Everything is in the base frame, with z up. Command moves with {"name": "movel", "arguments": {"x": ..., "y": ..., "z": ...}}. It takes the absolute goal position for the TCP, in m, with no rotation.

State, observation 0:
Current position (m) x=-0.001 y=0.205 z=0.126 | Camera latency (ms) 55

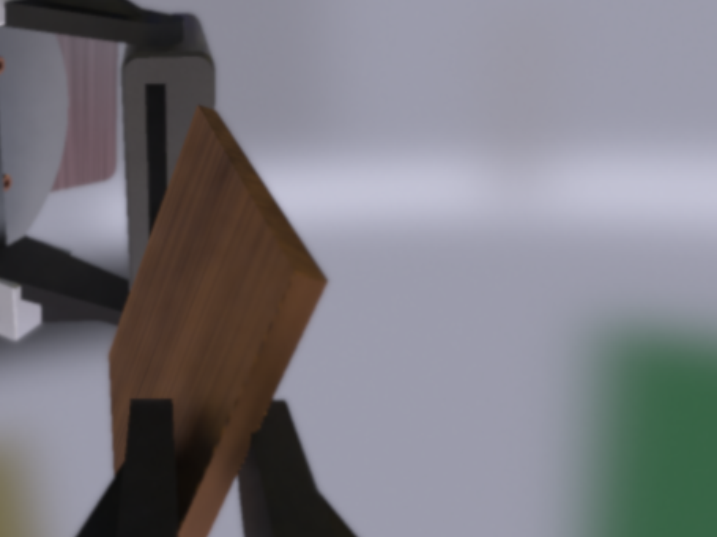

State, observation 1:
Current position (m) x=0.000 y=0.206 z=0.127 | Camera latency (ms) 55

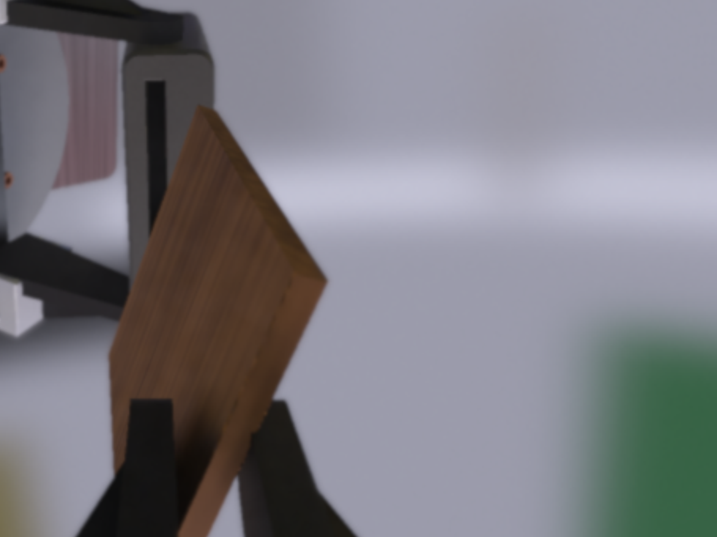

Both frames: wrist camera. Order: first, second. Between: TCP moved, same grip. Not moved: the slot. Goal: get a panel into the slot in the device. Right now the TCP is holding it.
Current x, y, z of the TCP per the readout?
x=0.000 y=0.206 z=0.127
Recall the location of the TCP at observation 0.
x=-0.001 y=0.205 z=0.126
